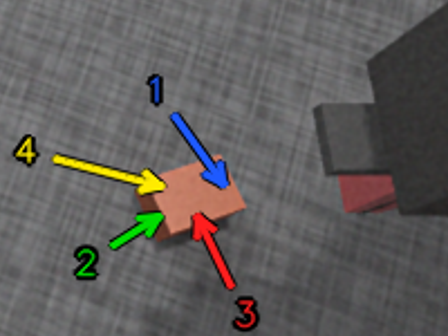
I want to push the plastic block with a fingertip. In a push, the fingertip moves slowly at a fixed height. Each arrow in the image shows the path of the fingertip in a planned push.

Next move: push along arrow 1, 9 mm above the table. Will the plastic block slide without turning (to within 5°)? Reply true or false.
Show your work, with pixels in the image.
The push goes from (174, 116) to (223, 183).
In the image, it goes mostly down.
The center of mass is at (188, 198).
The push's line passes right of the center of mass.
Pushing down, right of the center of mass, turns it clockwise.
Answer: false
